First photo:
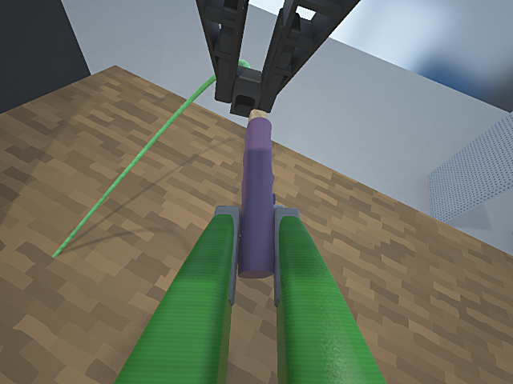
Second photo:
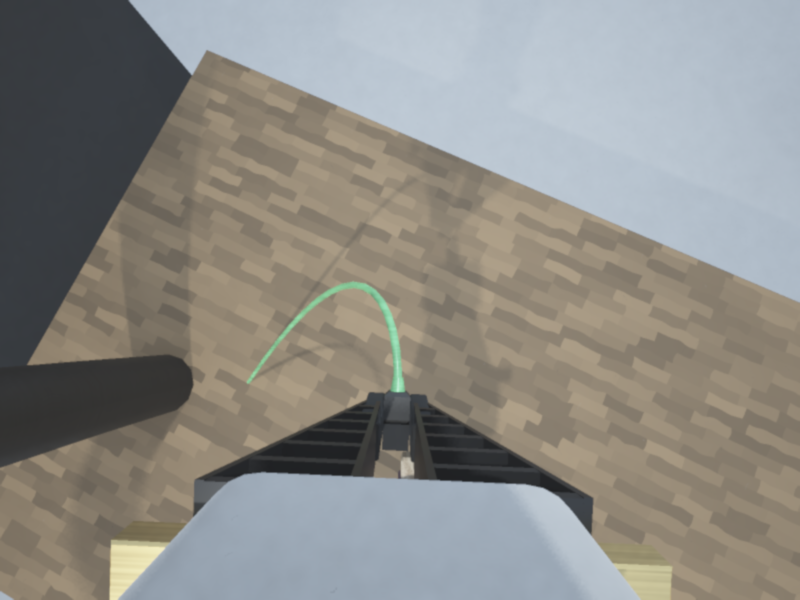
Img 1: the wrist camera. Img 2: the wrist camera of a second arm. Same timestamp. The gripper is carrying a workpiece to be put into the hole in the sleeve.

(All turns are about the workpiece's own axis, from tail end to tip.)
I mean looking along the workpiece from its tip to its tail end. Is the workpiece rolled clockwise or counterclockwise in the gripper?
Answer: counterclockwise
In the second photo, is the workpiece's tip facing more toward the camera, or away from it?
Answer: toward
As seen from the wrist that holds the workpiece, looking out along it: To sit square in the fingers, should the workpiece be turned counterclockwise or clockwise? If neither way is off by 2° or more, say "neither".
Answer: counterclockwise
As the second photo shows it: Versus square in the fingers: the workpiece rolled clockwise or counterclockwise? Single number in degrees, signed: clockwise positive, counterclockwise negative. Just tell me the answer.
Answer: -14
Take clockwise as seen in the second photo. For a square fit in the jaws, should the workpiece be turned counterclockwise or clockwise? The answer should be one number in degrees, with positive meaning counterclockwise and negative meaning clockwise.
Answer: -14
